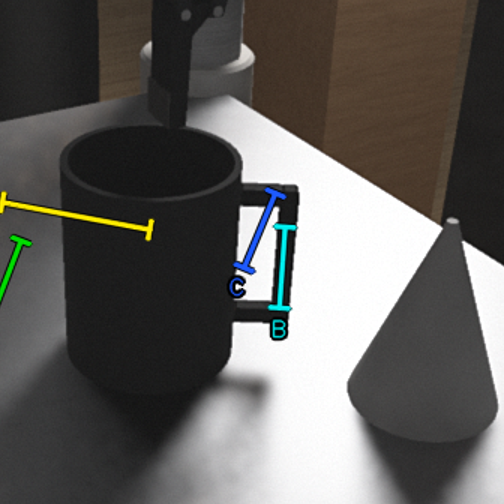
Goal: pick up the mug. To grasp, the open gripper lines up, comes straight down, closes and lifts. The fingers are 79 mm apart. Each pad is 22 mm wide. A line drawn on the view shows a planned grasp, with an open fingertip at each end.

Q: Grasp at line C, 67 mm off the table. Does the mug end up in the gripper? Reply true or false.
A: true
